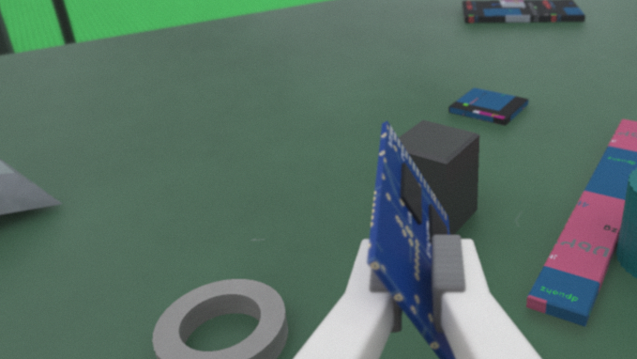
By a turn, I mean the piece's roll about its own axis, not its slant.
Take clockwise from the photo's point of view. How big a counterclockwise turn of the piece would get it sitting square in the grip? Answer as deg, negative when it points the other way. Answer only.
-28
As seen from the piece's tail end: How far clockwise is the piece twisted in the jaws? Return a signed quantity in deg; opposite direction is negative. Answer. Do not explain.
-28
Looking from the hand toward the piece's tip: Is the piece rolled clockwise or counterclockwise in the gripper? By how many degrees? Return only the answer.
counterclockwise, 28 degrees
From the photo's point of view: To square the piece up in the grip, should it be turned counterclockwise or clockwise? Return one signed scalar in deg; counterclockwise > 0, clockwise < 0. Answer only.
-28
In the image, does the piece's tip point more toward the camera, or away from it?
away
